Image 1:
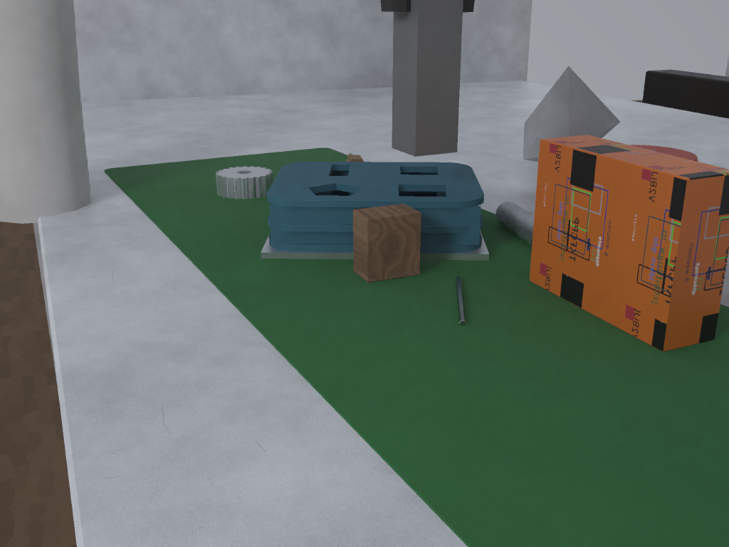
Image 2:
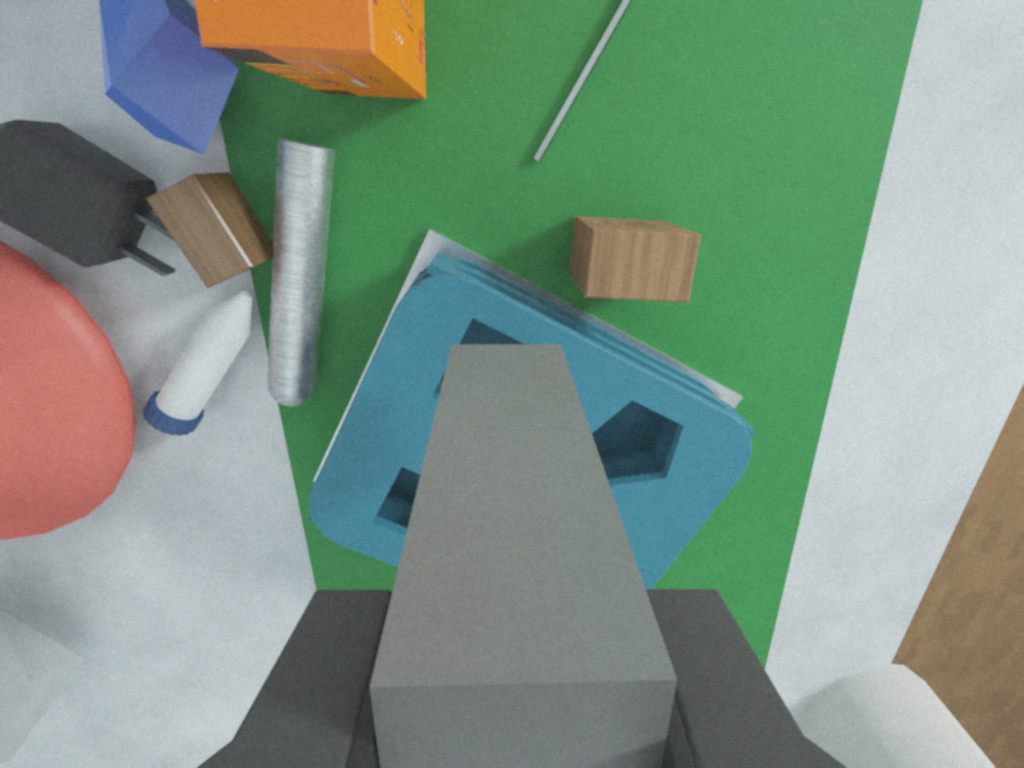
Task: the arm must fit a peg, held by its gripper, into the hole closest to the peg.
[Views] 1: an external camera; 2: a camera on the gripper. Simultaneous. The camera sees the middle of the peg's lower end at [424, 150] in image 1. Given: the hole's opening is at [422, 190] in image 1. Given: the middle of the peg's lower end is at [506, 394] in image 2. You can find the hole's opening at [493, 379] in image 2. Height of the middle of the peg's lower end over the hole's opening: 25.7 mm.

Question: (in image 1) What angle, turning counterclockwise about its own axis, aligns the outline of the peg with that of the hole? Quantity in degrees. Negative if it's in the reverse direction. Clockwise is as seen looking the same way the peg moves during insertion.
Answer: -28
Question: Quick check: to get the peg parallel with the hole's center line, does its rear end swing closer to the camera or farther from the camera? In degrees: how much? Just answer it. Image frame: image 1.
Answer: 0°
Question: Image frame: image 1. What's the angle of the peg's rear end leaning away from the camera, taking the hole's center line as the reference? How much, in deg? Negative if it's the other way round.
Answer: 0
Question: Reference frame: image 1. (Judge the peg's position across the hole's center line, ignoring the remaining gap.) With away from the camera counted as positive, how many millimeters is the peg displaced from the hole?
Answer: -7.0 mm
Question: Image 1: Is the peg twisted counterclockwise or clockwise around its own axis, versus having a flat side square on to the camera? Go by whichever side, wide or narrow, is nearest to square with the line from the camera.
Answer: Counterclockwise
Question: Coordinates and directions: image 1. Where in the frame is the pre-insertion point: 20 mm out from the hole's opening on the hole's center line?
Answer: [423, 157]
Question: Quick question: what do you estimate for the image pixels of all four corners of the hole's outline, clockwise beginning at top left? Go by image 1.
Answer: [398, 184], [445, 184], [449, 196], [398, 196]
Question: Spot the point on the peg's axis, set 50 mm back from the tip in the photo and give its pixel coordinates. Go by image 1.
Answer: [426, 61]
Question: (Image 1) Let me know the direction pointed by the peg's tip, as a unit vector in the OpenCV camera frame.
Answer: [0.00, 0.94, 0.34]
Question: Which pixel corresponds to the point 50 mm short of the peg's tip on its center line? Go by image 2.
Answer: [510, 507]
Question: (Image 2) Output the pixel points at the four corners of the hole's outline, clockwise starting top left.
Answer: [472, 317], [557, 360], [512, 434], [431, 397]
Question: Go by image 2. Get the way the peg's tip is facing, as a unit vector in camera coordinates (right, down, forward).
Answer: [-0.04, -0.39, 0.92]
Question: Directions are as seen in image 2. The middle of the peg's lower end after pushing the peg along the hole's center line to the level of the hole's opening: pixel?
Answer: [504, 360]
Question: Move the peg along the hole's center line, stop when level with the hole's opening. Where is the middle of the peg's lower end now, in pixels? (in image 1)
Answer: [423, 193]
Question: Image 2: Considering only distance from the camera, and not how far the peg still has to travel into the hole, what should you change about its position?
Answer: Move it farther from the camera
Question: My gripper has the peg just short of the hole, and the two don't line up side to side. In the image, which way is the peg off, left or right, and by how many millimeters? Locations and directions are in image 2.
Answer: Right, 3.5 mm
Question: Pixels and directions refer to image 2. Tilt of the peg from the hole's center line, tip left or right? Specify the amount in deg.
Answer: 0°
